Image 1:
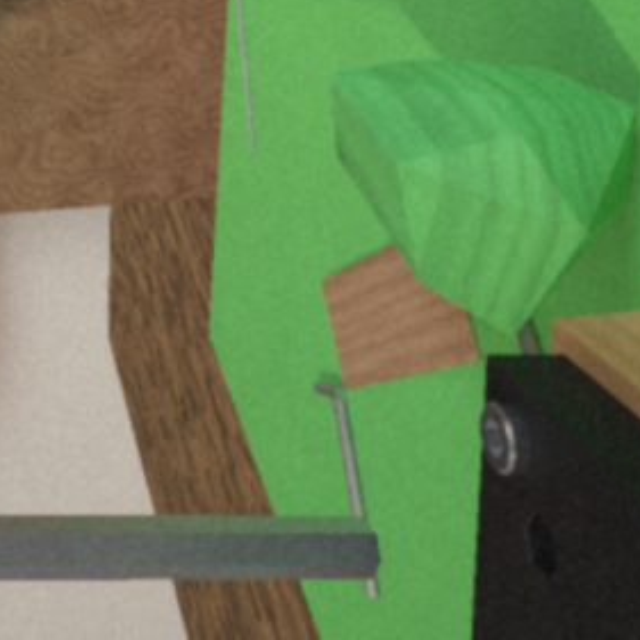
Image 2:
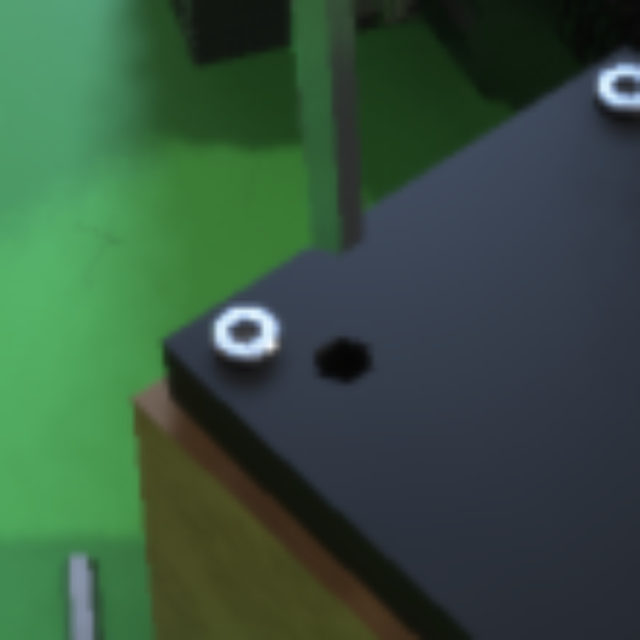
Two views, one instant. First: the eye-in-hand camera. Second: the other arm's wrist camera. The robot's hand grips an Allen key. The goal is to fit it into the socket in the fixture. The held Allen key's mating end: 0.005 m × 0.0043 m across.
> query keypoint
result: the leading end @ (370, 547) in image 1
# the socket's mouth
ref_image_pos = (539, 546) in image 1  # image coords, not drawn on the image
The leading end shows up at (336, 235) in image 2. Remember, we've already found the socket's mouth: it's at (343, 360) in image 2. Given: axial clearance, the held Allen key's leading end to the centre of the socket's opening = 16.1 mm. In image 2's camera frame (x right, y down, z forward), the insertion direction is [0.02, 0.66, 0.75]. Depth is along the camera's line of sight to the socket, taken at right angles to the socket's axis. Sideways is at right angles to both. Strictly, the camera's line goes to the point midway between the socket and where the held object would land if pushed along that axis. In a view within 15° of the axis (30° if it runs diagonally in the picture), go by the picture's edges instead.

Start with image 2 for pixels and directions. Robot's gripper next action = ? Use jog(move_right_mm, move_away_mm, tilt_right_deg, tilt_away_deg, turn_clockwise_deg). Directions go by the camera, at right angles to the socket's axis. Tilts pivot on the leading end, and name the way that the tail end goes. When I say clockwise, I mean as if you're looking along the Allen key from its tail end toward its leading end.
jog(-0.1, 0.0, 0, 0, 0)
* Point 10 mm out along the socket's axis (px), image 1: (435, 546)
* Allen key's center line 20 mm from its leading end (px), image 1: (154, 547)
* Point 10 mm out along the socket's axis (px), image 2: (338, 284)
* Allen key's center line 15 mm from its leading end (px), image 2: (328, 105)
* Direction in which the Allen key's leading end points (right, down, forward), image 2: [0.02, 0.66, 0.75]
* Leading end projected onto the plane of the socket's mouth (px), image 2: (343, 359)
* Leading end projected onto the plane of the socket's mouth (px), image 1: (540, 546)
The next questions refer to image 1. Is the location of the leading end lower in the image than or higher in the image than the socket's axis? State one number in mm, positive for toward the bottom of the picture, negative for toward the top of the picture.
0
